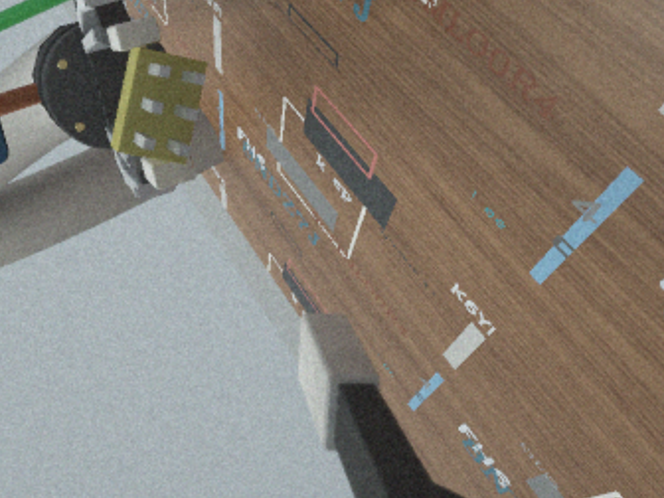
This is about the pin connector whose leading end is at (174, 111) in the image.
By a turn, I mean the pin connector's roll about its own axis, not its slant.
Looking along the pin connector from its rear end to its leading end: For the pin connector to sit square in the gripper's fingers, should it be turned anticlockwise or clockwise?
clockwise

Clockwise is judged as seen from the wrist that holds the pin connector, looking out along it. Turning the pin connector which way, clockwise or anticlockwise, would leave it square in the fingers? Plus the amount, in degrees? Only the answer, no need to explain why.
clockwise, 27 degrees

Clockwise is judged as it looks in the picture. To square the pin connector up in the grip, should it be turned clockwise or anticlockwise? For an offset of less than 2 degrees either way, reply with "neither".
anticlockwise
